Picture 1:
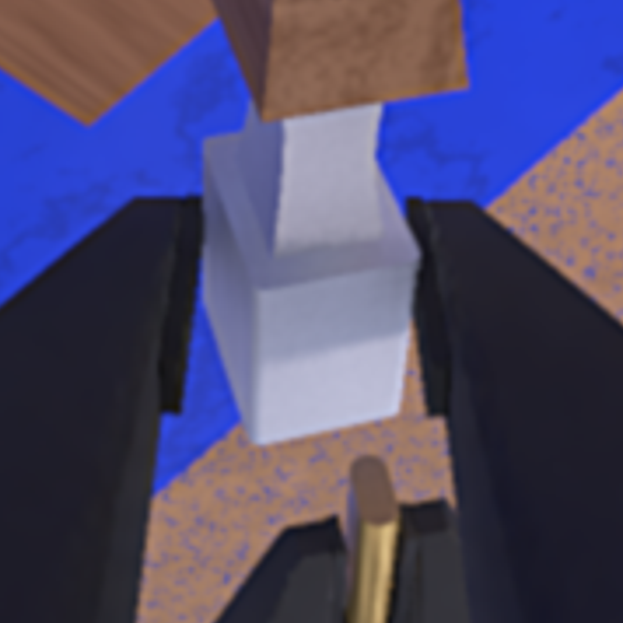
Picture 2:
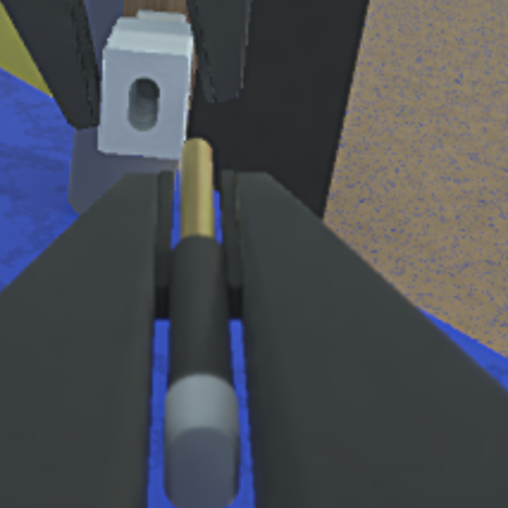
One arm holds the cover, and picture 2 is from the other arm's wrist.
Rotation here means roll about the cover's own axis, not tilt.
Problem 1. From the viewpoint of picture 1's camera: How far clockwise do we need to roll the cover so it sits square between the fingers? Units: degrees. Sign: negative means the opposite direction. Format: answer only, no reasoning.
17
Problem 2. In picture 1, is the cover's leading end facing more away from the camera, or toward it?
Away
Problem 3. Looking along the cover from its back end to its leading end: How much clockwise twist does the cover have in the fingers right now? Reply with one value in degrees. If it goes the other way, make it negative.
-17
